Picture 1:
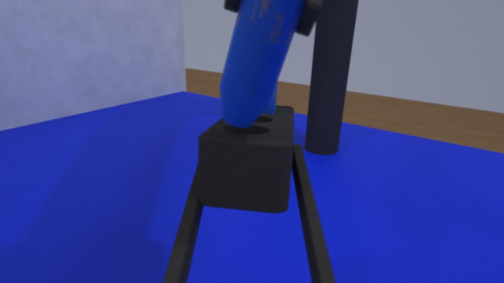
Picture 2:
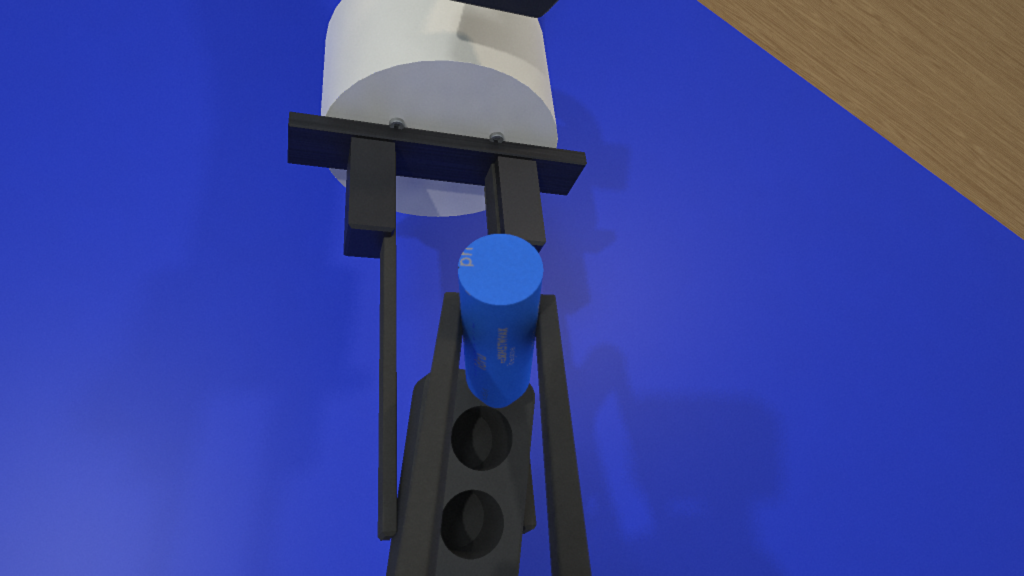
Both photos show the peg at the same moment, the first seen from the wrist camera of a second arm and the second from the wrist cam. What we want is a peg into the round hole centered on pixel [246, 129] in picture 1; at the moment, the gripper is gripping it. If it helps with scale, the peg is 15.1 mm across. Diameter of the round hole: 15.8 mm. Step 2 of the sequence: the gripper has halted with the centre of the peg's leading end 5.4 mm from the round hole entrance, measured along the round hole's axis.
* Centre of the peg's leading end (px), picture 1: [237, 118]
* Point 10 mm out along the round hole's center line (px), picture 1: [247, 99]
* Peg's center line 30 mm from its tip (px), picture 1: [267, 18]
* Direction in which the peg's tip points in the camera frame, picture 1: [-0.28, 0.81, 0.52]
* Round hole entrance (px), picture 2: [482, 437]
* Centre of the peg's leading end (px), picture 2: [497, 389]
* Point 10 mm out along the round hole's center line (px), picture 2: [492, 436]
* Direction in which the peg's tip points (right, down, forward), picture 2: [-0.03, 0.53, 0.85]
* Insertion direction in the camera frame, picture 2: [-0.28, 0.24, 0.93]
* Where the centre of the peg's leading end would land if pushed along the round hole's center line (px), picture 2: [492, 391]
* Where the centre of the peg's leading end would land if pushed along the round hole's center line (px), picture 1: [236, 136]

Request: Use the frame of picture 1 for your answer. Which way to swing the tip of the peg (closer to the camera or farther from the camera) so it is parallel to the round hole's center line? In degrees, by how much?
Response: Closer, 18°

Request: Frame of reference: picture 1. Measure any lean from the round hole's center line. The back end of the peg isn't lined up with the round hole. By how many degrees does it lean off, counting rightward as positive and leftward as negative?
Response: +13°

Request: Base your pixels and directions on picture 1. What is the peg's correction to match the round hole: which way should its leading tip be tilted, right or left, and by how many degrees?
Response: Right, 13 degrees

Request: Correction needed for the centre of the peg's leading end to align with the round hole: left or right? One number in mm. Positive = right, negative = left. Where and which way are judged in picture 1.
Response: 3

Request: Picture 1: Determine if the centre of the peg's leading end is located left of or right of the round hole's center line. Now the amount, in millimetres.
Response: Left, 3 mm

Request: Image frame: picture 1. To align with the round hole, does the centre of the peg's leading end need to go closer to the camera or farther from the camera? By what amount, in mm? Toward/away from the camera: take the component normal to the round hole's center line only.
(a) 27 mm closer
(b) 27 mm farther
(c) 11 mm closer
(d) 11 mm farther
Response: d

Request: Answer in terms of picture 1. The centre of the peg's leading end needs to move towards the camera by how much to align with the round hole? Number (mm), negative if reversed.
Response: -11
